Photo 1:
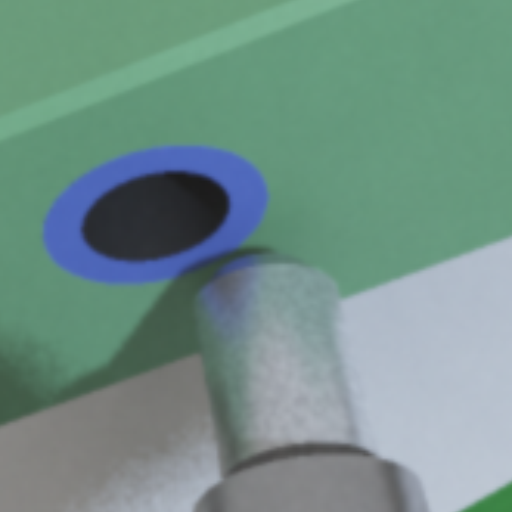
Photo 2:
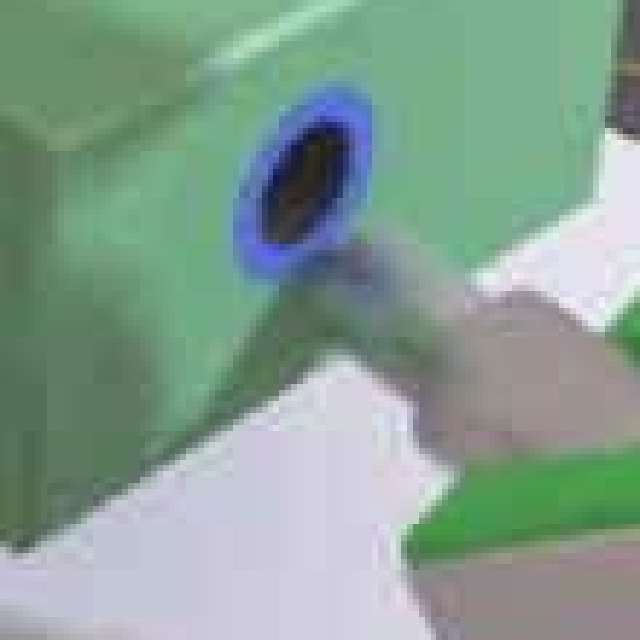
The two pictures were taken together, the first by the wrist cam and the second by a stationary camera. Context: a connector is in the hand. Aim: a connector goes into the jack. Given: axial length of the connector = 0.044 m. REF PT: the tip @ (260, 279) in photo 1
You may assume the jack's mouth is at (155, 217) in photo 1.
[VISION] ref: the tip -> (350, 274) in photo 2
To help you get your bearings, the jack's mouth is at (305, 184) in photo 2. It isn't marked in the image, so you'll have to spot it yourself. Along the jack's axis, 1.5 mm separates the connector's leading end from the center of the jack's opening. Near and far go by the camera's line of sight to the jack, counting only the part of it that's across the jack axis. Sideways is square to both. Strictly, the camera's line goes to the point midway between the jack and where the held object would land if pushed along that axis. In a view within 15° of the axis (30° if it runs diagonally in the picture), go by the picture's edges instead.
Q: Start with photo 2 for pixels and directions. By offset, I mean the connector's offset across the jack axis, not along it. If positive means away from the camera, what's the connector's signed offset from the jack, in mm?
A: +9.1 mm

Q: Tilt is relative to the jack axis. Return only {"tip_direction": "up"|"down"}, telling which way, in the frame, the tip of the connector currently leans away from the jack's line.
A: {"tip_direction": "up"}

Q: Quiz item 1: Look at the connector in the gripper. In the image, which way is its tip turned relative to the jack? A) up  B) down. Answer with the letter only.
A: A

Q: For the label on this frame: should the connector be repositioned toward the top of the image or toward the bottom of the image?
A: Top

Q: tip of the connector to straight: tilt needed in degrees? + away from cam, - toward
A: -4°

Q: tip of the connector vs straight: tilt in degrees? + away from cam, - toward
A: +4°
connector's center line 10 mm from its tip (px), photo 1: (293, 433)
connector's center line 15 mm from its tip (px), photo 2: (496, 384)
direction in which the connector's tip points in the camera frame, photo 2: [-0.61, -0.36, 0.71]
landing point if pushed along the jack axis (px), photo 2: (334, 264)
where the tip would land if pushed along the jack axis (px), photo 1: (254, 258)

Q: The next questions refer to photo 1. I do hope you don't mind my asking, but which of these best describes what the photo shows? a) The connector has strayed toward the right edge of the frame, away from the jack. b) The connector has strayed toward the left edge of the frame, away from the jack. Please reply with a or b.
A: a

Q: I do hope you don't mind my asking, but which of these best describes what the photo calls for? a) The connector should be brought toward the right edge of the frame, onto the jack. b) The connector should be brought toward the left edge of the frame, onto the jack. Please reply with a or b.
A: b
